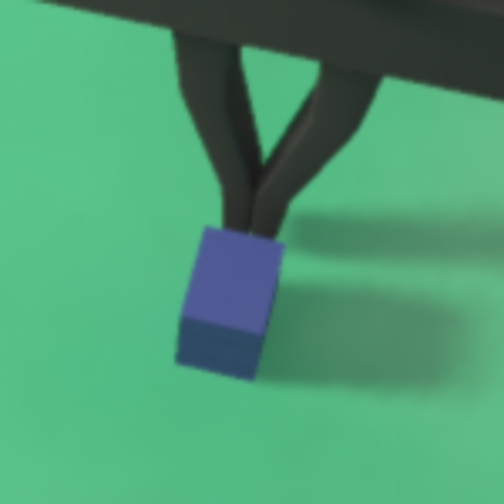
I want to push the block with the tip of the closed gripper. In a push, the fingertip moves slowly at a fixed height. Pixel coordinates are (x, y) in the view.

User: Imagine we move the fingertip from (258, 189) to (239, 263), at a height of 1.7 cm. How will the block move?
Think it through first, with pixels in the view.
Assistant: In the view, it goes mostly down.
The center of mass is at (229, 304). Projected to the push's height, it's at (230, 297).
The push's line passes through the center of mass.
Pushing down, through the center of mass, slides it with almost no turn.
Answer: It slides along with almost no turn.
